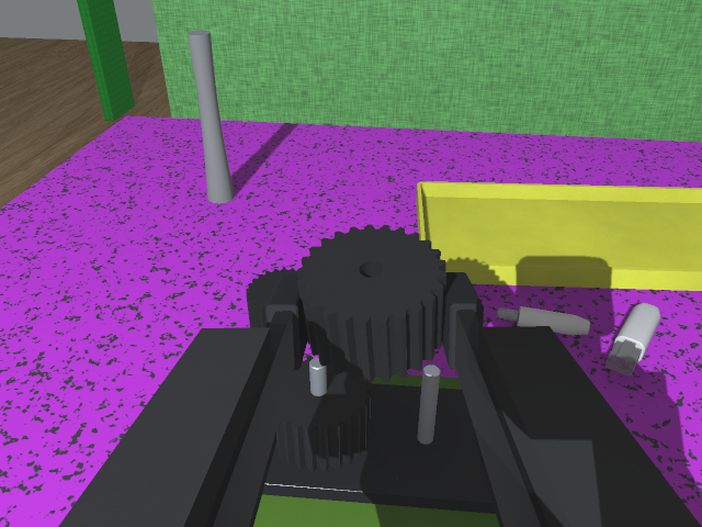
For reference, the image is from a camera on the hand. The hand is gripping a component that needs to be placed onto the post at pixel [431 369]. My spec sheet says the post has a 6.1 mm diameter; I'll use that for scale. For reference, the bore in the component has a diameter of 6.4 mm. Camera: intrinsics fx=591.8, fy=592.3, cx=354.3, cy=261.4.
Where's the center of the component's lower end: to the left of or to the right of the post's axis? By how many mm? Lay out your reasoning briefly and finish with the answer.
Bottom at [375, 328], post at [431, 369]
Gap along the axis ≈ 39.2 mm
Pushed straight on, it lands at [373, 424]
Its miss has a component of 55.0 px to the left
Scale that way ≈ 3.0 px/mm
Offset = 55.0 / 3.0 = 18.3 mm
So: Left, 18.3 mm

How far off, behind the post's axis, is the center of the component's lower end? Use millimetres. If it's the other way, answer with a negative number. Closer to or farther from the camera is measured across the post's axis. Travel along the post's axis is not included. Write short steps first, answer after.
Bottom at [375, 328], post at [431, 369]
Gap along the axis ≈ 39.2 mm
Pushed straight on, it lands at [373, 424]
Its miss has a component of 59.4 px toward the viewer
Scale that way ≈ 2.18 px/mm
Offset = 59.4 / 2.18 = 27.2 mm
So: -27.2

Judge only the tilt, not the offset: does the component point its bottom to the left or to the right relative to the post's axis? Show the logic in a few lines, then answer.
Bottom at [375, 328]
20 mm back along its center line: [371, 275]
If it were straight, that would be at [376, 269]
The difference has a component of 4.3 px to the left
At about 3.83 px/mm, that's 4.3 / 3.83 = 1.1 mm
Its rear end leans asin(1.1 / 20) = 3° that way, so its bottom points to the right
So: Right

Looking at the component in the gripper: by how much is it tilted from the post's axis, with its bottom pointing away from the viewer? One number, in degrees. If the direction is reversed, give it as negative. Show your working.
Bottom at [375, 328]
20 mm back along its center line: [371, 275]
If it were straight, that would be at [376, 269]
The difference has a component of 5.6 px toward the viewer
At about 2.15 px/mm, that's 5.6 / 2.15 = 2.6 mm
Its rear end leans asin(2.6 / 20) = 7° that way, so its bottom points away from the viewer
So: 7

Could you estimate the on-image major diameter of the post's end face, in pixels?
15 px

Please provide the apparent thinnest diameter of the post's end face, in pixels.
10 px

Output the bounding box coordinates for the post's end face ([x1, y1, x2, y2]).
[424, 364, 439, 375]

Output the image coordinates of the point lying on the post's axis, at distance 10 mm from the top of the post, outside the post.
[433, 348]

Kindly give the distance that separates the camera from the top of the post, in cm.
21.4 cm

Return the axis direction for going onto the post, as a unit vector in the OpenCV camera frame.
[0.00, 0.84, 0.54]

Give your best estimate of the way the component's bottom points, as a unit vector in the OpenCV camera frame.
[0.07, 0.76, 0.64]

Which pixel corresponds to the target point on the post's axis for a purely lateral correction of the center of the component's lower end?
[440, 278]

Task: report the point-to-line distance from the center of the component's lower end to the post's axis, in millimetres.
32.8 mm
